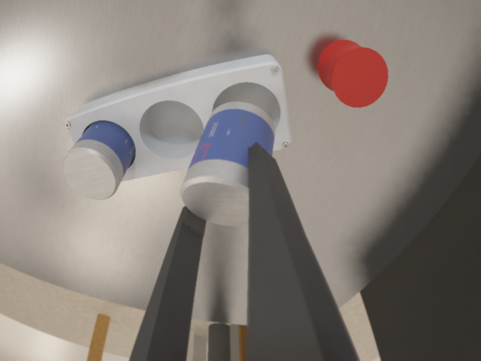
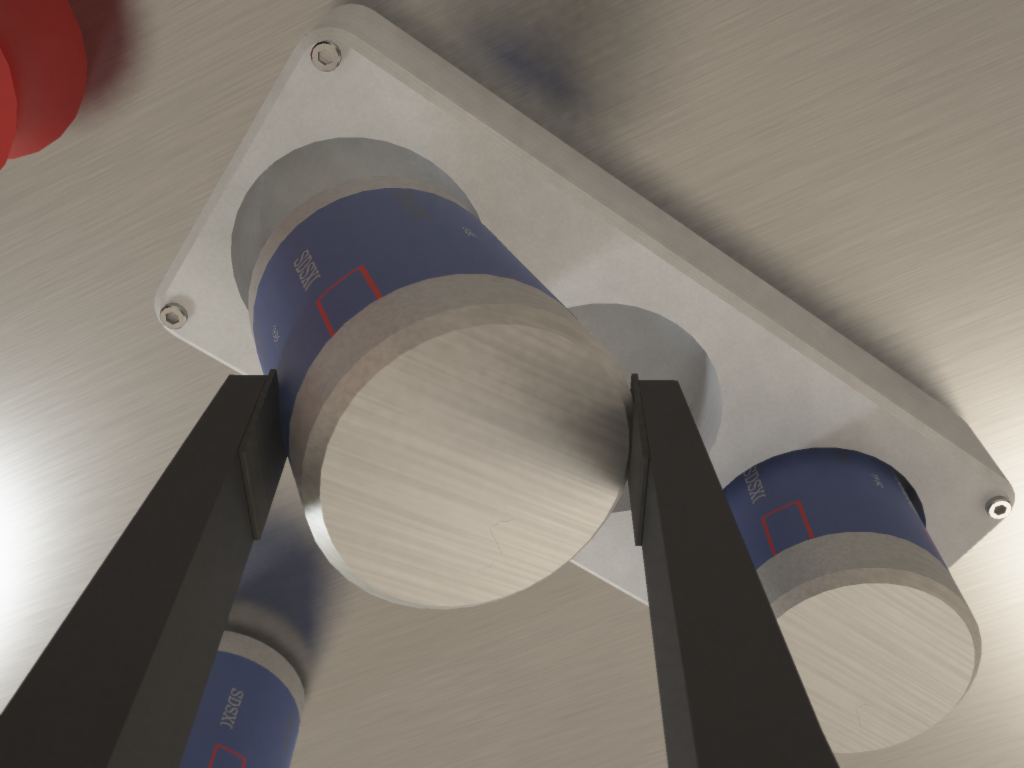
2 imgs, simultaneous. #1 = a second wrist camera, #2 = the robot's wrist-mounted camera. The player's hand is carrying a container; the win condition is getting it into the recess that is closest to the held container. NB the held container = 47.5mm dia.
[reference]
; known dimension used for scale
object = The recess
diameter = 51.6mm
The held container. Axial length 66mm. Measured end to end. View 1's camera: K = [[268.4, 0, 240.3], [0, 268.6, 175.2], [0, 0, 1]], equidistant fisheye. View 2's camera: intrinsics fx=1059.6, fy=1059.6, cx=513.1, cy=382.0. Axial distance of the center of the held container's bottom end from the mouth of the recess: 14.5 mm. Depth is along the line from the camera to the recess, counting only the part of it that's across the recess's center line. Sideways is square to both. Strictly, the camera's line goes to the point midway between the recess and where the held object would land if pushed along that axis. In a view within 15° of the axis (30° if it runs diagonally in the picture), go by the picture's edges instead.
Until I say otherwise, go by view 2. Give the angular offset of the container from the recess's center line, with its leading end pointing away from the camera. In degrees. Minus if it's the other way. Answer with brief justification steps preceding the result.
Leading end at (376, 297)
50 mm back along its center line: (449, 420)
If it were straight, that would be at (332, 435)
The difference has a component of 41.9 px toward the camera
At about 5.88 px/mm, that's 41.9 / 5.88 = 7.1 mm
Its tail end leans asin(7.1 / 50) = 8° that way, so its leading end points away from the camera
Final answer: +8
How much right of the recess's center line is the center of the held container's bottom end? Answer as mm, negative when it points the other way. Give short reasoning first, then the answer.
Leading end at (376, 297), recess at (361, 265)
Gap along the axis ≈ 14.5 mm
Pushed straight in, it lands at (386, 268)
Its miss has a component of 25.0 px right
Scale that way ≈ 5.1 px/mm
Offset = 25.0 / 5.1 = 4.9 mm
Final answer: +4.9
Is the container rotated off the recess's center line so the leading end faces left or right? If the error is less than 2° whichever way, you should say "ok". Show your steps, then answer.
Leading end at (376, 297)
50 mm back along its center line: (449, 420)
If it were straight, that would be at (332, 435)
The difference has a component of 105.5 px right
At about 6.86 px/mm, that's 105.5 / 6.86 = 15.4 mm
Its tail end leans asin(15.4 / 50) = 18° that way, so its leading end points left
Final answer: left
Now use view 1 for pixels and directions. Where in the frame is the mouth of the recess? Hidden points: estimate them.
(246, 115)
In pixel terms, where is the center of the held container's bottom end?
(241, 127)
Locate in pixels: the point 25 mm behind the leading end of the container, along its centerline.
(234, 153)
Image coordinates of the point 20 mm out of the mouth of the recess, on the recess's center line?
(248, 126)
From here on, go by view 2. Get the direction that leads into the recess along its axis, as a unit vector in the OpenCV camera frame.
[0.02, -0.47, 0.88]
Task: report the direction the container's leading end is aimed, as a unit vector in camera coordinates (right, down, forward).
[-0.32, -0.43, 0.84]
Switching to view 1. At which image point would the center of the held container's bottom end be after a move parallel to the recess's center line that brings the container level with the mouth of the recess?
(241, 119)
